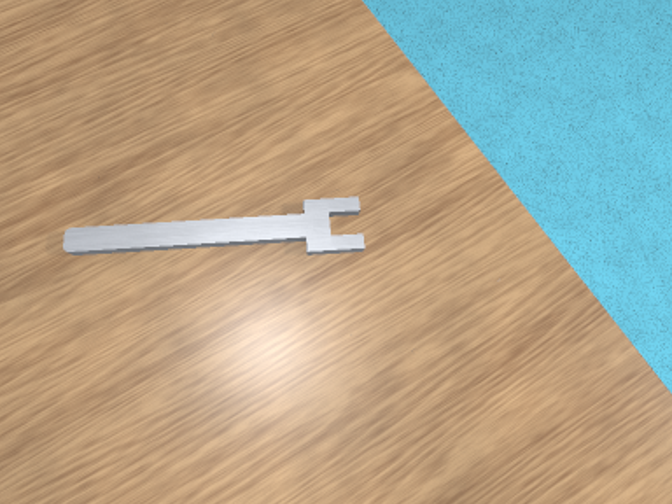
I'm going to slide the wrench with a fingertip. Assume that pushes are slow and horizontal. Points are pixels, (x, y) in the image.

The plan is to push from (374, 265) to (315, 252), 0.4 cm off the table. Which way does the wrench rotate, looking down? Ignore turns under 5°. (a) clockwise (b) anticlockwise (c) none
c
